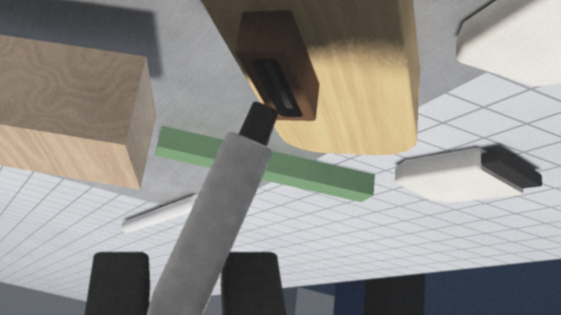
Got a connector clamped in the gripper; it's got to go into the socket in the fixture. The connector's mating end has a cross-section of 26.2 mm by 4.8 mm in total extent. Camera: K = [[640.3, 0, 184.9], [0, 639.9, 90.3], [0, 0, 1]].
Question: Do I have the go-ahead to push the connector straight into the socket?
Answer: Not yet. Tilt the connector's back end 15° right and 6° toward the camera, pivoting on its tip. Twist it 20° counterclockwise, as seen from its back end. Shift the connector 2.4 mm right and 6.5 mm away from the camera. Then push it straight in.
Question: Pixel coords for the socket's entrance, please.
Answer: (278, 90)
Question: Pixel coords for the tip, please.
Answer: (261, 124)
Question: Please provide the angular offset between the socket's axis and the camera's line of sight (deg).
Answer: 65
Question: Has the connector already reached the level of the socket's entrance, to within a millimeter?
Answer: No
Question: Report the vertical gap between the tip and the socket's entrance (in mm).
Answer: 10.6
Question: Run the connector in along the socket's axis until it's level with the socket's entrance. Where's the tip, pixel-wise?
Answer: (268, 74)
